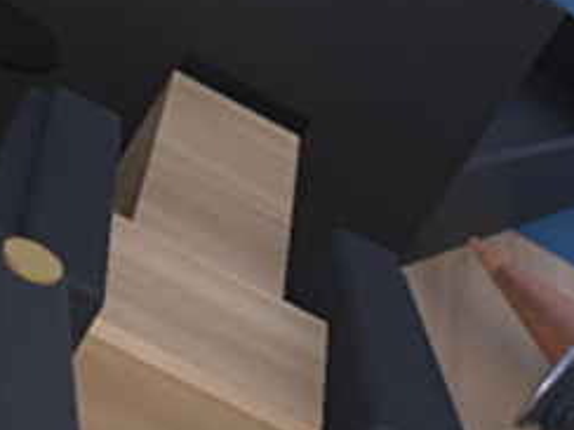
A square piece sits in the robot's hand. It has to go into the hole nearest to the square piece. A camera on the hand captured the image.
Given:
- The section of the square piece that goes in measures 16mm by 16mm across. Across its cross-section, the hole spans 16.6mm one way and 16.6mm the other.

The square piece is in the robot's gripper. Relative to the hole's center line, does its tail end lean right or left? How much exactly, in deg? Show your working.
Leading end at [204, 153]
30 mm back along its center line: [173, 296]
If it were straight, that would be at [194, 267]
The difference has a component of 18.6 px left
At about 10.24 px/mm, that's 18.6 / 10.24 = 1.8 mm
Its tail end leans asin(1.8 / 30) = 3° that way, so its leading end points right
So: 3 degrees left
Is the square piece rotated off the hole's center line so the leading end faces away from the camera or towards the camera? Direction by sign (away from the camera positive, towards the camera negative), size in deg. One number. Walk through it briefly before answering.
If it were straight, the square piece would be seen about 22° from end-on
It's seen about 28° from end-on
Its tail end leans 28 - 22 = 6° away from the camera, so its leading end points towards the camera
So: -6
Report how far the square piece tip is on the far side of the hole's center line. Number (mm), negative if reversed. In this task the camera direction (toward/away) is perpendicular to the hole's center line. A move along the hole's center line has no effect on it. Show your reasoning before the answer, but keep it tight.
Leading end at [204, 153], hole at [214, 144]
Gap along the axis ≈ 4.4 mm
Pushed straight in, it lands at [205, 139]
Its miss has a component of 4.1 px towards the camera
Scale that way ≈ 7.94 px/mm
Offset = 4.1 / 7.94 = 0.5 mm
So: -0.5
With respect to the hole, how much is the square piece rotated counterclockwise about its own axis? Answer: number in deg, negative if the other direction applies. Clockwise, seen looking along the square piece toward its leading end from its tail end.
-1
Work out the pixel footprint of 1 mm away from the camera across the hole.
7.9
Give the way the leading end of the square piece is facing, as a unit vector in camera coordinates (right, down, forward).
[0.11, -0.51, 0.86]
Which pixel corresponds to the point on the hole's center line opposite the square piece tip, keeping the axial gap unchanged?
[213, 158]
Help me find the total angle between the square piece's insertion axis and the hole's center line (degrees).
7
